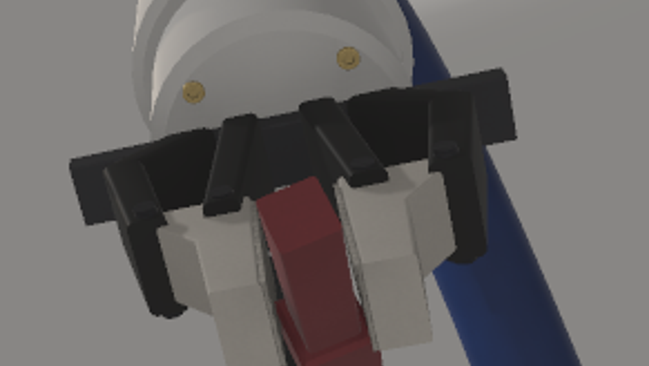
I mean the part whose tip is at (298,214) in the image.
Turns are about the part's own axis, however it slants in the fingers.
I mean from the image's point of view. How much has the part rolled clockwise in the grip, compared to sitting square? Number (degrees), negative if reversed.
-13
